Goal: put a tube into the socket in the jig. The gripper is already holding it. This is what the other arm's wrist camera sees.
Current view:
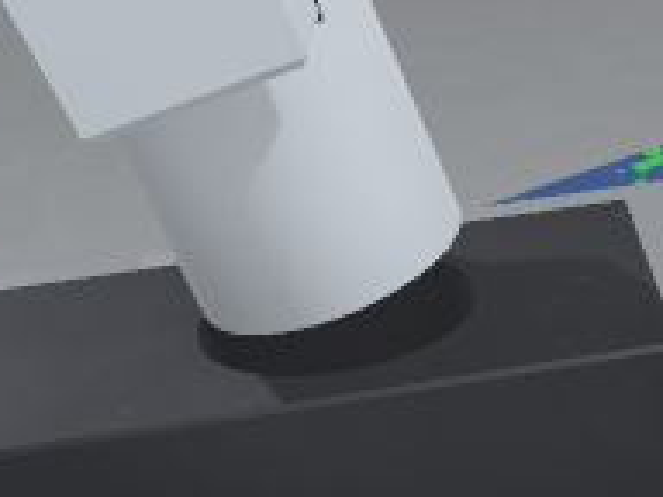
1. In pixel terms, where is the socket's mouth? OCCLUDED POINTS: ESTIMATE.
(338, 311)
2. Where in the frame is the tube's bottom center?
(333, 258)
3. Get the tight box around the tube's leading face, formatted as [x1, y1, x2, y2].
[204, 189, 461, 335]
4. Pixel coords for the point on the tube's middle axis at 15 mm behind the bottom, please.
(274, 135)
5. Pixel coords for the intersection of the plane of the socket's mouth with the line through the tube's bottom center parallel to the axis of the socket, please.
(340, 295)
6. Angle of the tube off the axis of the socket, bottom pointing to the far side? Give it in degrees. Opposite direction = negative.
0.9
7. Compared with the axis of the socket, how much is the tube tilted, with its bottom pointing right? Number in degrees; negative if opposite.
12.5
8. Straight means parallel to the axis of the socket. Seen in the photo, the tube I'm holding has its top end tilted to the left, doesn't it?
Yes
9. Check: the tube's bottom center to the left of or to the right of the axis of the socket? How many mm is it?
right, 1 mm
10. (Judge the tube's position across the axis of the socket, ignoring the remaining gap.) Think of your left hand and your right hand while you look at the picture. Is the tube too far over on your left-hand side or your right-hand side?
It's too far over on the right-hand side.
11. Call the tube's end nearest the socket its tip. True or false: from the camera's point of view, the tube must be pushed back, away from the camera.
False
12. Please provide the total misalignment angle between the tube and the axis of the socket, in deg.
12.5°
